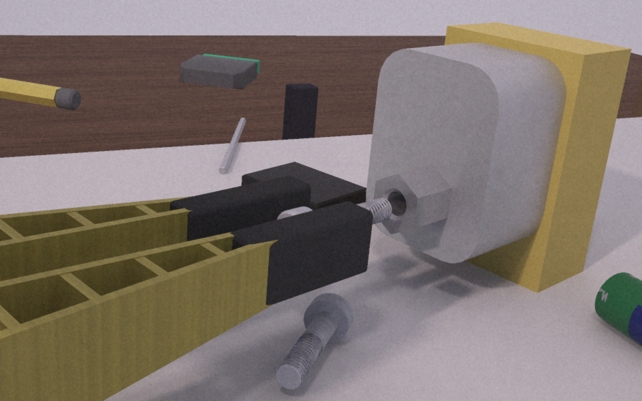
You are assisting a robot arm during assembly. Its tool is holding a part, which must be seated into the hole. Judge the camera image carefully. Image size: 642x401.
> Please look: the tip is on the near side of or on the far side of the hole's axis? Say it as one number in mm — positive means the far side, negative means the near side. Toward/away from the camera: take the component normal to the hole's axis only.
-0.6
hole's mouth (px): (394, 204)
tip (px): (383, 208)
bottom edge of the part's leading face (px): (387, 220)
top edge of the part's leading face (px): (380, 197)
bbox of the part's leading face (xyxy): [375, 197, 392, 220]
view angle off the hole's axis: 43°
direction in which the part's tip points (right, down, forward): [0.72, -0.18, 0.66]
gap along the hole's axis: 4.7 mm
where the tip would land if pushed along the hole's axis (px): (396, 205)
